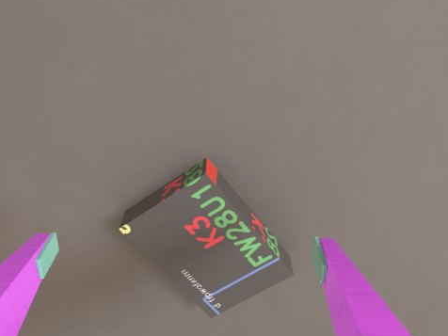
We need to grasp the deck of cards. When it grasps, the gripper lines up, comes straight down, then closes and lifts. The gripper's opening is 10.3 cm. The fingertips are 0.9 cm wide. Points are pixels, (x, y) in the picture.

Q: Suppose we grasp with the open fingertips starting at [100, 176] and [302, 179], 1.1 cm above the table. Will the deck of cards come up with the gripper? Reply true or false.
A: false
